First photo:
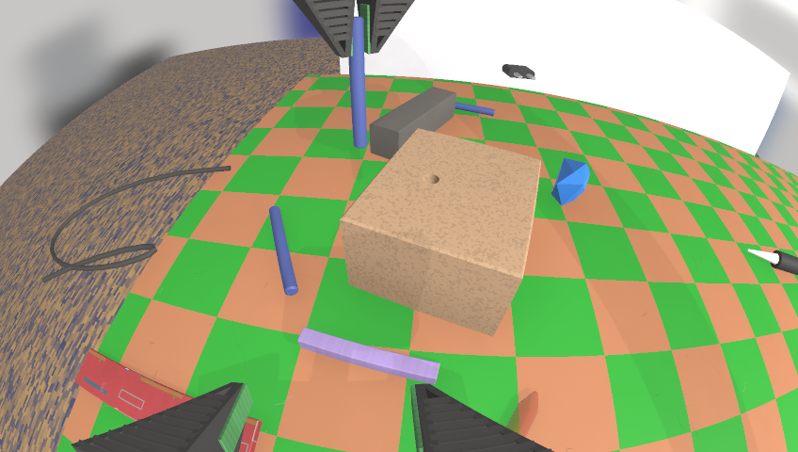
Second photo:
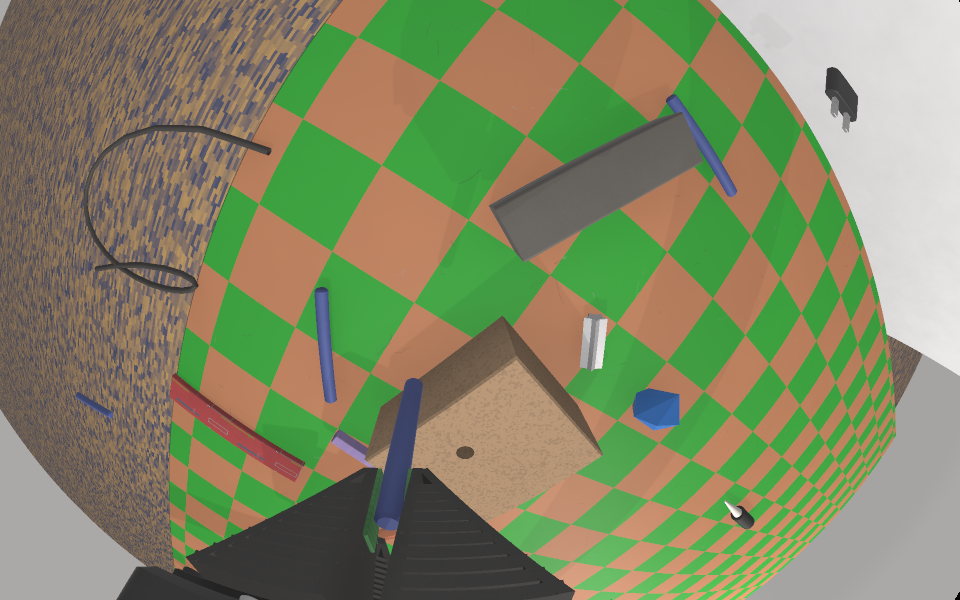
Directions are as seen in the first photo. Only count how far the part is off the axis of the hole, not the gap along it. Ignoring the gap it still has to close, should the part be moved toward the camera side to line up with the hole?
Yes

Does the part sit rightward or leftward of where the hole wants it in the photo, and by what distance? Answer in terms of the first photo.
Leftward, 36.4 mm
